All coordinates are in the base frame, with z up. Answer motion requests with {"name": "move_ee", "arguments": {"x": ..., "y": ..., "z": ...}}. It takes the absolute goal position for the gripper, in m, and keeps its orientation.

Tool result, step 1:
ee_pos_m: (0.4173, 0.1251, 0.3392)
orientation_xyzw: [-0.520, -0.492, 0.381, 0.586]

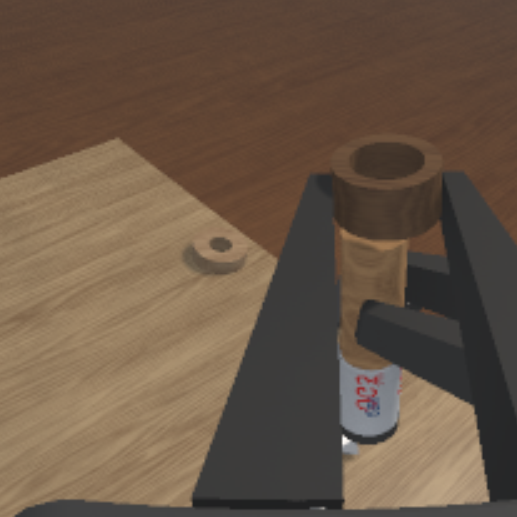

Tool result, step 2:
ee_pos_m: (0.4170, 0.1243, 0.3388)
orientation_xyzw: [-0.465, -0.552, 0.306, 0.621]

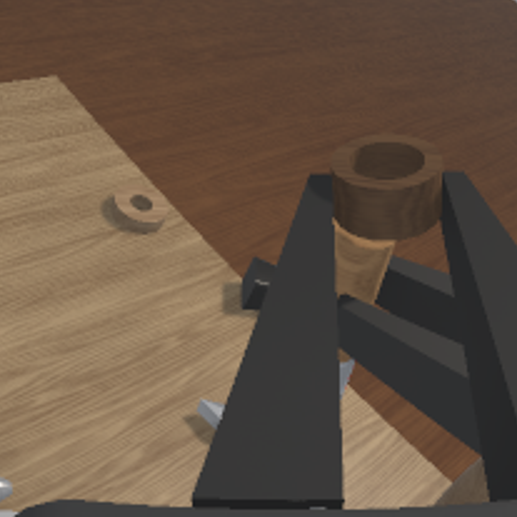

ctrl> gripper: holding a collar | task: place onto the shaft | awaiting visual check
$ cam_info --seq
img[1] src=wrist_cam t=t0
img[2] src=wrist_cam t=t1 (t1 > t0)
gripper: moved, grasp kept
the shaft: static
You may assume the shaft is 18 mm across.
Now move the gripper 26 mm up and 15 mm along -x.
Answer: {"name": "move_ee", "arguments": {"x": 0.4020, "y": 0.1243, "z": 0.3648}}
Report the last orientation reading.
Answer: [-0.465, -0.552, 0.306, 0.621]
